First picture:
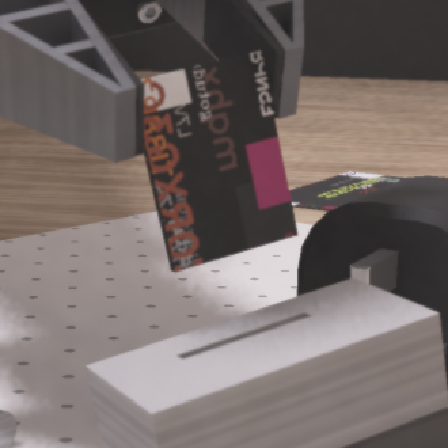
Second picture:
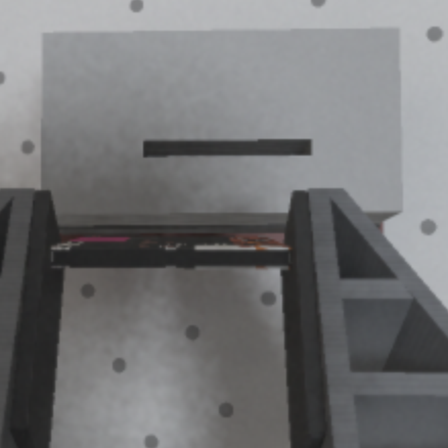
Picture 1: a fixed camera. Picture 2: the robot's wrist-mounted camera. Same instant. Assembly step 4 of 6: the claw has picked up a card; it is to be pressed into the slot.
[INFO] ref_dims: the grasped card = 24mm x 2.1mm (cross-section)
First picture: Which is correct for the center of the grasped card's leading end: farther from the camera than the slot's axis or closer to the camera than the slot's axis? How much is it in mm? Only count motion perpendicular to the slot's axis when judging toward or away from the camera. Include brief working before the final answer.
Leading end at (235, 253), slot at (245, 335)
Gap along the axis ≈ 9.1 mm
Pushed straight in, it lands at (243, 302)
Its miss has a component of 32.6 px farther from the camera
Scale that way ≈ 2.0 px/mm
Offset = 32.6 / 2.0 = 16.3 mm
So: 16.3 mm farther
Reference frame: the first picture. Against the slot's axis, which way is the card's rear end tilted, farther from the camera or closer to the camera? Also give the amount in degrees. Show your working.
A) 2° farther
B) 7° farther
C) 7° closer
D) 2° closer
If it were straight, the card would be seen about 73° from end-on
It's seen about 80° from end-on
Its rear end leans 80 - 73 = 7° farther from the camera, so its leading end points closer to the camera
So: B
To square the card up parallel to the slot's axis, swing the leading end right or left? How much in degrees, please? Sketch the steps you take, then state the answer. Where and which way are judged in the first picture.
Leading end at (235, 253)
30 mm back along its center line: (197, 78)
If it were straight, that would be at (206, 79)
The difference has a component of 8.8 px left
At about 6.05 px/mm, that's 8.8 / 6.05 = 1.5 mm
Its rear end leans asin(1.5 / 30) = 3° that way, so its leading end points right
So: 3° left
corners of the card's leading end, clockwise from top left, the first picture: (171, 271), (292, 234), (298, 235), (175, 272)
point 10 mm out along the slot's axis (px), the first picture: (235, 278)
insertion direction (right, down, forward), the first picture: [0.14, 0.90, 0.42]
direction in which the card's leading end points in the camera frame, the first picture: [0.20, 0.93, 0.31]
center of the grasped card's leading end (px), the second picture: (175, 243)
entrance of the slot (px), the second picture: (227, 148)
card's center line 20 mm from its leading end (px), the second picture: (172, 251)
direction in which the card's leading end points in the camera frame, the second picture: [0.04, -0.07, 1.00]
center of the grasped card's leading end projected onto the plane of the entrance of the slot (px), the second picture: (176, 248)
